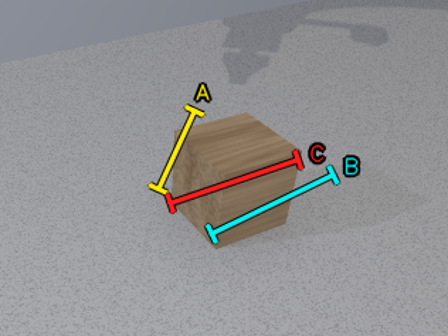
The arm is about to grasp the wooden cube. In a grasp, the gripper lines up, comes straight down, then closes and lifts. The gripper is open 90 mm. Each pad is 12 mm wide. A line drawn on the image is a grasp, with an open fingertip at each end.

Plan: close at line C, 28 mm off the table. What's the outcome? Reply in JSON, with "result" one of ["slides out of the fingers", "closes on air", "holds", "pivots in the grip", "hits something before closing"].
{"result": "holds"}
